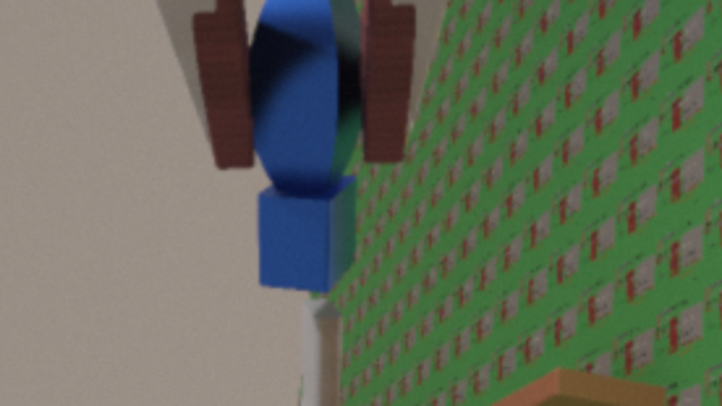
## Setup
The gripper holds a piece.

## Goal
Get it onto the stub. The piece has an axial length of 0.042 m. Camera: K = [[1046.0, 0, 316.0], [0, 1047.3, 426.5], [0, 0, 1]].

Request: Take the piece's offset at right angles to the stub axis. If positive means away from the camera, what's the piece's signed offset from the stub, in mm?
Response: -4.6 mm

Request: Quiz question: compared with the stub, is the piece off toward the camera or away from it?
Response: Toward it

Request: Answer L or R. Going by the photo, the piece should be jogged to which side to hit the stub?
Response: R

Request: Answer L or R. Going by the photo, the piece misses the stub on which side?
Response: L
